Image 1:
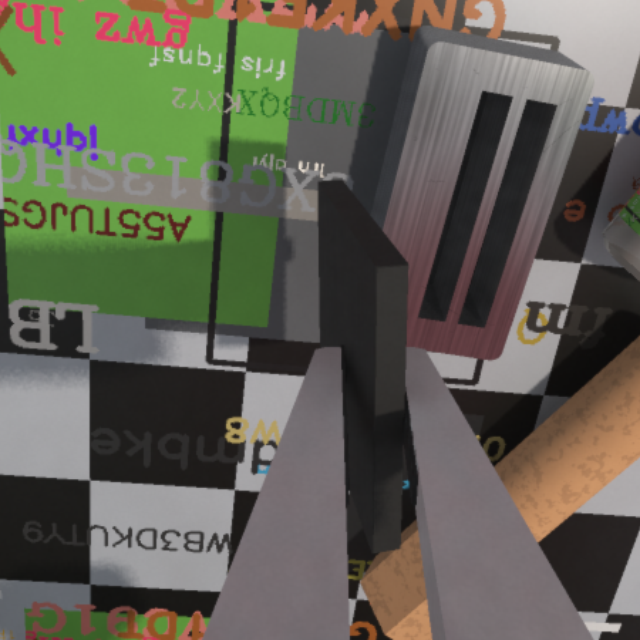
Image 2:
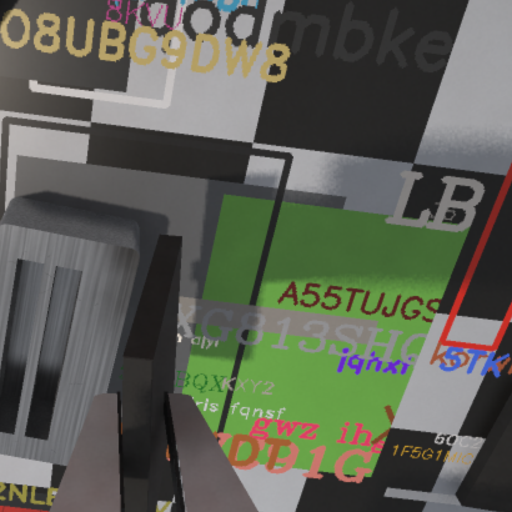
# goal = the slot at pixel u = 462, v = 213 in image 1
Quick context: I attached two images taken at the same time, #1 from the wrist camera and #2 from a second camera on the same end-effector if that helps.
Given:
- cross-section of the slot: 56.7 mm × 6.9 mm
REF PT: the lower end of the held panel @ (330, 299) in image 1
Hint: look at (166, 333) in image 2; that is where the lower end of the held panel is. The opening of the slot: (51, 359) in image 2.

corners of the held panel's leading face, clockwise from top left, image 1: (317, 181), (341, 179), (342, 405), (320, 407)
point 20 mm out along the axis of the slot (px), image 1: (482, 253)
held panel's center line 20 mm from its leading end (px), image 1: (352, 342)
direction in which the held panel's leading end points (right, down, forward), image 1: [-0.20, -0.32, 0.92]
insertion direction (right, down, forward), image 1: [-0.04, -0.40, 0.92]
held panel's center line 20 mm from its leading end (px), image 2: (155, 385)
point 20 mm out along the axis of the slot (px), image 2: (42, 404)
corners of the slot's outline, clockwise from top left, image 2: (56, 266), (82, 271), (47, 440), (24, 436)
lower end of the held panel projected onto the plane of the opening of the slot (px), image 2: (164, 312)
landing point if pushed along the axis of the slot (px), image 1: (328, 276)
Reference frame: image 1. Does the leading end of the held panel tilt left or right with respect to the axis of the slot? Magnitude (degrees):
11° left
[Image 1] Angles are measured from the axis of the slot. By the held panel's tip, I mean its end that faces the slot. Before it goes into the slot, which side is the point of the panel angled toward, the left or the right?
It's angled toward the left.
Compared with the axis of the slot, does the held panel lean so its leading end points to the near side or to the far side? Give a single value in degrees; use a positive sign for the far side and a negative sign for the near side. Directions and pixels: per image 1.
1
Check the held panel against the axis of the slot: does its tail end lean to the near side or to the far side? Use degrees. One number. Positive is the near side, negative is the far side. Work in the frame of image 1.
1
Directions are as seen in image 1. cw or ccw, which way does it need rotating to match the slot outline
cw
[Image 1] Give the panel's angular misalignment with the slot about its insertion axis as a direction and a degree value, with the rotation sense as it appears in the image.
anticlockwise 11 deg
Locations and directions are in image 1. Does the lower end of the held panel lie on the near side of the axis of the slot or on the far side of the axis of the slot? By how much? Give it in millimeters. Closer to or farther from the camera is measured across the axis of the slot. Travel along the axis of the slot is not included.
6.9 mm to the far side
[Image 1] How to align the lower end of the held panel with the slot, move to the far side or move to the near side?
near side
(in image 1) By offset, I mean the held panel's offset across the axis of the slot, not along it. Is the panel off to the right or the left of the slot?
It's off to the left.
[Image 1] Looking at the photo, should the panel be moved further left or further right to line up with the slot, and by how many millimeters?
Further right, 33.3 mm
